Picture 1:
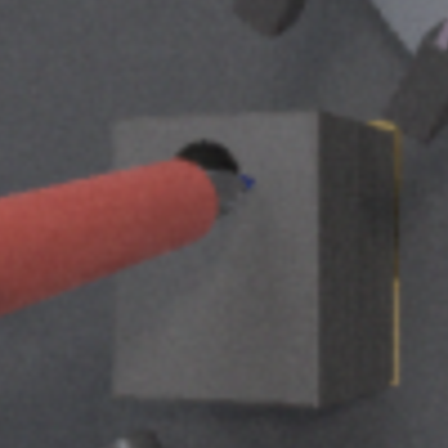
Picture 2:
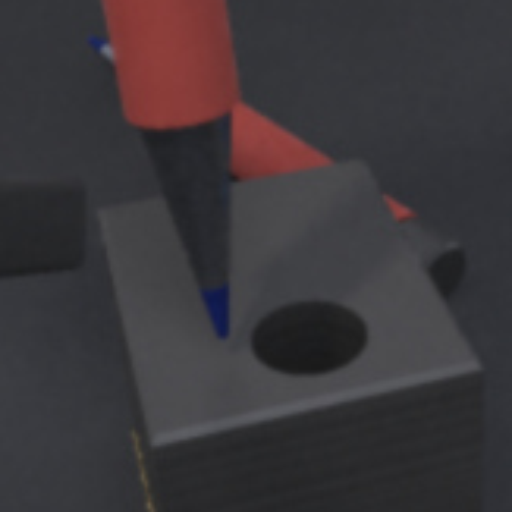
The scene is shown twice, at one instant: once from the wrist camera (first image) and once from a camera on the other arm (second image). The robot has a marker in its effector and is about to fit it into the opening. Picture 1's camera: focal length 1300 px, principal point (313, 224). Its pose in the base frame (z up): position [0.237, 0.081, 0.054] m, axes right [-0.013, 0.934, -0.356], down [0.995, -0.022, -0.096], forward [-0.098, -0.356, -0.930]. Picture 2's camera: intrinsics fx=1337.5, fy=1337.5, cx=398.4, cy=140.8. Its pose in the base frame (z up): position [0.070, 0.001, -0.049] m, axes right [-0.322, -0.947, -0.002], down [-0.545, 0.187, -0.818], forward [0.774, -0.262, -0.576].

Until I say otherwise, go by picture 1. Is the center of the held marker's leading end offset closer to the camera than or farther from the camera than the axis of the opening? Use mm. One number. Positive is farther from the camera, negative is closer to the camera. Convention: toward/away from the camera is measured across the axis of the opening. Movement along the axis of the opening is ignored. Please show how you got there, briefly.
Picture 1: leading end at (251, 180), opening at (202, 181)
Picture 2: leading end at (223, 336), opening at (309, 336)
Let g be the gap along the axis, d the offset away from picture 1's camera, and s the offset downward in picture 1
s ≈ -1.2 mm
In picture 1 it looks -9.3 mm out along the axis: 0.44 g + 0.9 d = -9.3
In picture 2 it looks 1.1 mm out along the axis: 0.78 g + 0.05 d + 0.63 s = 1.1
Solving: g = 3.1 mm, d = -11.9 mm
Answer: -11.9

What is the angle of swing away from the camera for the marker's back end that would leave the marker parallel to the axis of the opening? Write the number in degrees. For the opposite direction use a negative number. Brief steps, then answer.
Leading end at (251, 180)
50 mm back along its center line: (134, 215)
If it were straight, that would be at (124, 165)
The difference has a component of 13.2 px closer to the camera
At about 5.58 px/mm, that's 13.2 / 5.58 = 2.4 mm
Its back end leans asin(2.4 / 50) = 3° that way, so its leading end points farther from the camera
Answer: 3

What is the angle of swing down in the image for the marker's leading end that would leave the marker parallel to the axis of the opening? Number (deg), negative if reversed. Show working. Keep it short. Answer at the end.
Leading end at (251, 180)
50 mm back along its center line: (134, 215)
If it were straight, that would be at (124, 165)
The difference has a component of 49.1 px down in the image
At about 6.32 px/mm, that's 49.1 / 6.32 = 7.8 mm
Its back end leans asin(7.8 / 50) = 9° that way, so its leading end points up in the image
Answer: 9
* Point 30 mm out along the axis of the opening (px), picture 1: (129, 172)
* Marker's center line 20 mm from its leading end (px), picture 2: (200, 204)
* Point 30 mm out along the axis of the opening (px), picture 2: (295, 154)
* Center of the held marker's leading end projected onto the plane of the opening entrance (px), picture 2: (225, 354)
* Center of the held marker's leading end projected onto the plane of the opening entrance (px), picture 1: (257, 181)

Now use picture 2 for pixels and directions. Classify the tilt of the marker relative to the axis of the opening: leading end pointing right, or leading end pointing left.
Right
